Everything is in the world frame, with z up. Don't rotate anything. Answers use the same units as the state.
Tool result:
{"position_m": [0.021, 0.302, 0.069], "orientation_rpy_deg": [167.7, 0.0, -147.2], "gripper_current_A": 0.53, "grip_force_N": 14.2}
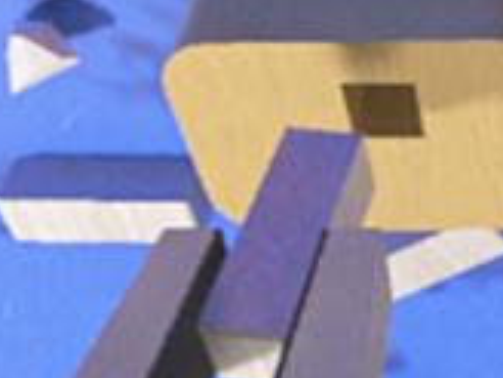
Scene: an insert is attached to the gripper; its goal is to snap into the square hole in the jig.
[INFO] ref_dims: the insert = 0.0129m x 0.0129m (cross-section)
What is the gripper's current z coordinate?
0.069
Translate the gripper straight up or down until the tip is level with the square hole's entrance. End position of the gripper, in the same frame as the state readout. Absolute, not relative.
[0.021, 0.302, 0.054]
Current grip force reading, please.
14.2 N
